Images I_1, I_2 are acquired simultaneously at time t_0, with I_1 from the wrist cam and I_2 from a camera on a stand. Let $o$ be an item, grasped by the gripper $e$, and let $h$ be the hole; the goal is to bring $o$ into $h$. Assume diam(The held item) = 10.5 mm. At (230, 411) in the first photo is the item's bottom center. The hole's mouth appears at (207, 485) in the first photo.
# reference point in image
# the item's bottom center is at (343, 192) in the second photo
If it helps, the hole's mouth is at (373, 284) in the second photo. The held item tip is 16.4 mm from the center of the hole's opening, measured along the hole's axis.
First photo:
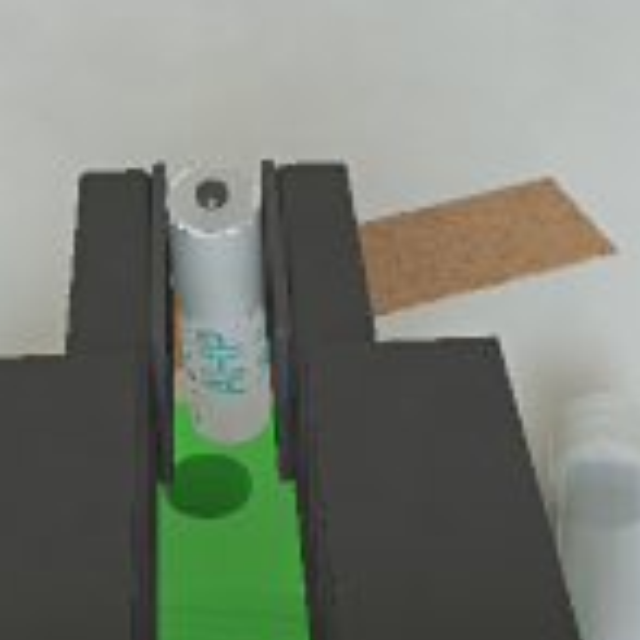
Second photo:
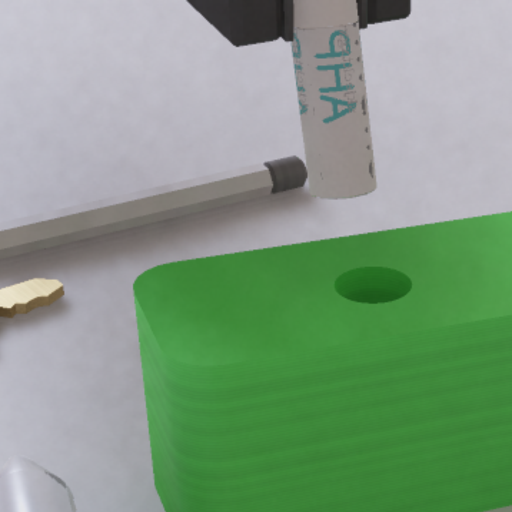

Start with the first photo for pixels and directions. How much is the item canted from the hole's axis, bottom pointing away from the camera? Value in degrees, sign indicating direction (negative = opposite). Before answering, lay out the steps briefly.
If it were straight, the item would be seen about 46° from end-on
It's seen about 32° from end-on
Its top leans 46 - 32 = 14° nearer to the camera, so its bottom points further from the camera
Answer: 14
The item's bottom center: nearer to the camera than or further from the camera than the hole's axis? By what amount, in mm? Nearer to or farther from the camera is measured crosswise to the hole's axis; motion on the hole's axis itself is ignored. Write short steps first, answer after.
The first photo: bottom at (230, 411), hole at (207, 485)
The second photo: bottom at (343, 192), hole at (373, 284)
Let g be the gap along the axis, d the offset away from the first photo's camera, and s the offset to the right in the first photo
s ≈ 3.5 mm
In the first photo it looks 9.5 mm out along the axis: 0.69 g + 0.73 d - 0.01 s = 9.5
In the second photo it looks 14.6 mm out along the axis: 0.88 g - 0.43 d - 0.21 s = 14.6
Solving: g = 16.3 mm, d = -2.3 mm
Answer: nearer, 2.3 mm
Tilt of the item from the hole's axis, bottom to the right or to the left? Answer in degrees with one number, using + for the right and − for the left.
1
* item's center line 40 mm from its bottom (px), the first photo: (214, 220)
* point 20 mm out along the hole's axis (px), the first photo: (201, 380)
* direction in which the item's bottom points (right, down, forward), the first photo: [0.03, 0.60, 0.80]
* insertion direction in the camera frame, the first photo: [0.02, 0.77, 0.63]
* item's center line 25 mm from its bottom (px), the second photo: (324, 31)
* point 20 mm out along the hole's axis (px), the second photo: (370, 172)
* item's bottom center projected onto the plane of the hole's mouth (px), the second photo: (346, 283)
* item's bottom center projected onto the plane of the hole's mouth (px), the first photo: (233, 496)
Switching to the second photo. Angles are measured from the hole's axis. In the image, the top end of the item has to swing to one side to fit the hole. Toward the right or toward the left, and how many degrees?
Toward the right, 5°
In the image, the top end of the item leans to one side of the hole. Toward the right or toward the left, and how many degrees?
Toward the left, 5°
